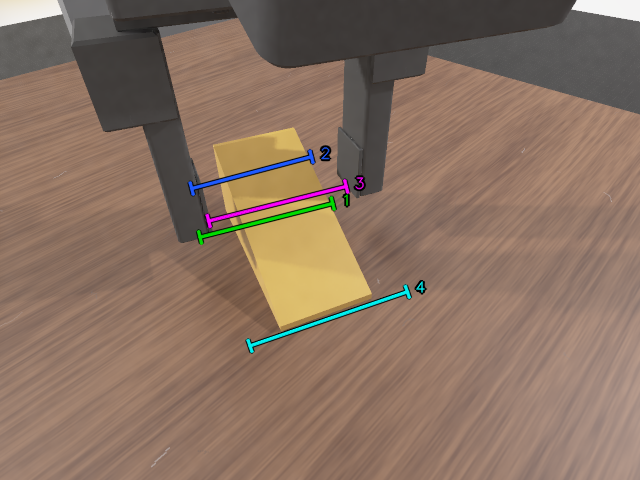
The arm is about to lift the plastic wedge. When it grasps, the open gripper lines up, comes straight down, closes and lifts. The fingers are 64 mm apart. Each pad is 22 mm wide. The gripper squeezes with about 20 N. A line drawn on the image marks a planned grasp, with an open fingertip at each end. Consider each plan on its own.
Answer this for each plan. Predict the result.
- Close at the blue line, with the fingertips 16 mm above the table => It's held firmly, and lifts cleanly.
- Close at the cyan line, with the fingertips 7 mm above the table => The fingers miss it, and close on air.
